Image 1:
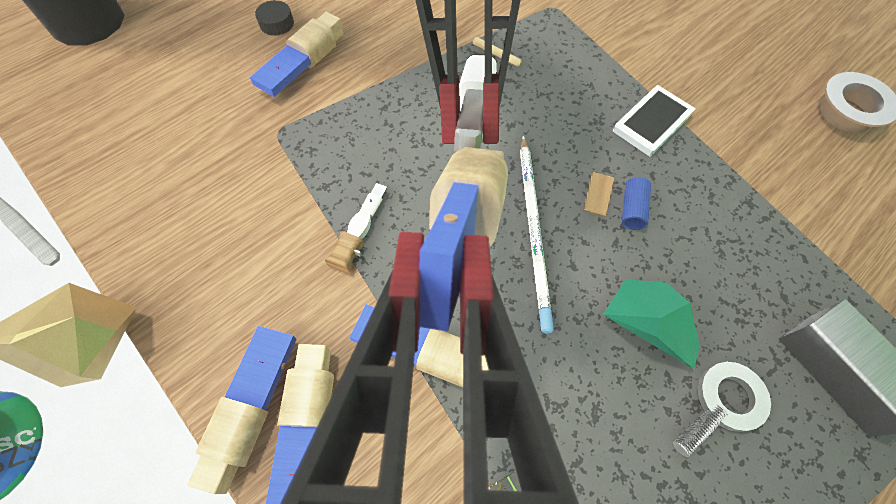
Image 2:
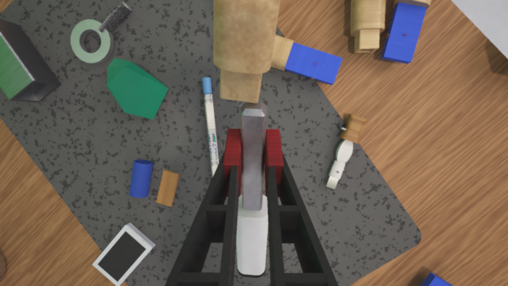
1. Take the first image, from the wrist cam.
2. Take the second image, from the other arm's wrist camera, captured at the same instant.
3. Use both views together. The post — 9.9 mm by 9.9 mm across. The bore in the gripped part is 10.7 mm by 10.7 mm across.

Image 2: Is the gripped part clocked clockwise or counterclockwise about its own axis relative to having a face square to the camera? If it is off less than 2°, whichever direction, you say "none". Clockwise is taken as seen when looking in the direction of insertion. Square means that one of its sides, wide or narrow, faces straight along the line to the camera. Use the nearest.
clockwise
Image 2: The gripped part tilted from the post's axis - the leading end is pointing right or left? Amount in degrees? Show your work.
Leading end at [241, 92]
30 mm back along its center line: [247, 14]
If it were straight, that would be at [239, 12]
The difference has a component of 7.3 px right
At about 2.88 px/mm, that's 7.3 / 2.88 = 2.5 mm
Its back end leans asin(2.5 / 30) = 5° that way, so its leading end points left
=> left, 5°
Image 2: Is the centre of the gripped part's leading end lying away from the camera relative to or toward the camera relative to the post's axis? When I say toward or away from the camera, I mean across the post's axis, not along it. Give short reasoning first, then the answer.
Image 2: leading end at [241, 92], post at [254, 105]
Image 1: leading end at [481, 168], post at [467, 144]
Let g be the gap along the axis, d the offset away from image 2's camera, and s the offset to the right in image 2
s ≈ -5.2 mm
In image 2 it looks 5.4 mm out along the axis: 0.88 g + 0.47 d + 0.01 s = 5.4
In image 1 it looks 7.8 mm out along the axis: 0.36 g + 0.91 d + 0.2 s = 7.8
Solving: g = 1.3 mm, d = 9.2 mm
=> away
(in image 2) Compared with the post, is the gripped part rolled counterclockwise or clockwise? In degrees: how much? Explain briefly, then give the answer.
Across its leading end, its midline runs from [222, 89] to [259, 94]
Matched to the post, that would run from [222, 89] to [259, 94]
So it's rolled about 0°
=> 0°
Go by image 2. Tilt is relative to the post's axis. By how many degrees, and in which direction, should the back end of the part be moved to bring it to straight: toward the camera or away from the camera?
4°, away from the camera
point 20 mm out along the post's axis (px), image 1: [463, 165]
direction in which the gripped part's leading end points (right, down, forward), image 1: [0.18, -0.50, 0.85]
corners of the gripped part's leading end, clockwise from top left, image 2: [226, 81], [260, 85], [257, 104], [219, 98]
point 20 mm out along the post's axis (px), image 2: [254, 53]
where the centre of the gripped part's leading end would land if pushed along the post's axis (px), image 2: [241, 94]
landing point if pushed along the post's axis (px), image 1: [482, 167]
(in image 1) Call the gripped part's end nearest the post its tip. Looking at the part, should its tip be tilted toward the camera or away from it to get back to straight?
toward
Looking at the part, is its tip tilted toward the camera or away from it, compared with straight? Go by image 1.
away
